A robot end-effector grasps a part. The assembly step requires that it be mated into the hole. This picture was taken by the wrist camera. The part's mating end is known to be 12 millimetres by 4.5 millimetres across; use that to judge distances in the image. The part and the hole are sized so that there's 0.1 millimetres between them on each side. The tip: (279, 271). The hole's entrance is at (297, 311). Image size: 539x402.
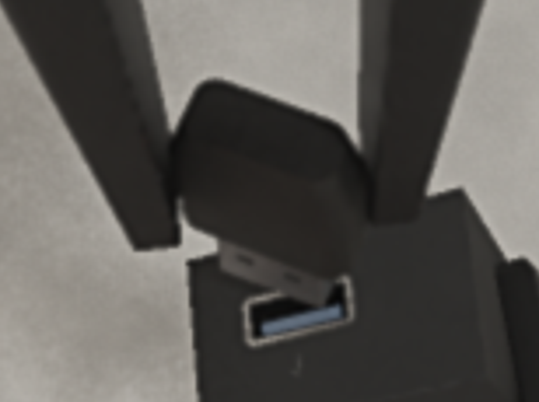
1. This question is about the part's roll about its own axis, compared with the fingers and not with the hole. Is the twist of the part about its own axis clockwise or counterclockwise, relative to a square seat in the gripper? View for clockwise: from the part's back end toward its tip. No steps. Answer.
Clockwise
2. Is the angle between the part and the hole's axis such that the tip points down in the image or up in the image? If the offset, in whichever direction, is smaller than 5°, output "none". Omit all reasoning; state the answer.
none
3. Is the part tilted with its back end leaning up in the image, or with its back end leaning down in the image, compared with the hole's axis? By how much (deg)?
Up, 1°
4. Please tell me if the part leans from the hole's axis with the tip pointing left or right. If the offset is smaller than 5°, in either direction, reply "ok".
Left
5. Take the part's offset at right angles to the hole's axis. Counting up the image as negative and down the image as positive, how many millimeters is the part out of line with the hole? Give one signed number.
-0.8 mm
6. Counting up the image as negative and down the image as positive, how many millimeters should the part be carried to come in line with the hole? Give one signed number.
+0.8 mm
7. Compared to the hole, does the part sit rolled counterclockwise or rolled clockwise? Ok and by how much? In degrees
Clockwise, 29°
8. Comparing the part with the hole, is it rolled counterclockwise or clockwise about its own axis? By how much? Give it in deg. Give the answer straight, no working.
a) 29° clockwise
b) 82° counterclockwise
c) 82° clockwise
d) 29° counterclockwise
a
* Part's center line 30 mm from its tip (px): (265, 134)
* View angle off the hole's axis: 29°
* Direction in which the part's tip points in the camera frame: [0.05, 0.20, 0.98]
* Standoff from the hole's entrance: 10.1 mm
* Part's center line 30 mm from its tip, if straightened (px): (151, 151)
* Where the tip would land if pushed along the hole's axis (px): (312, 302)
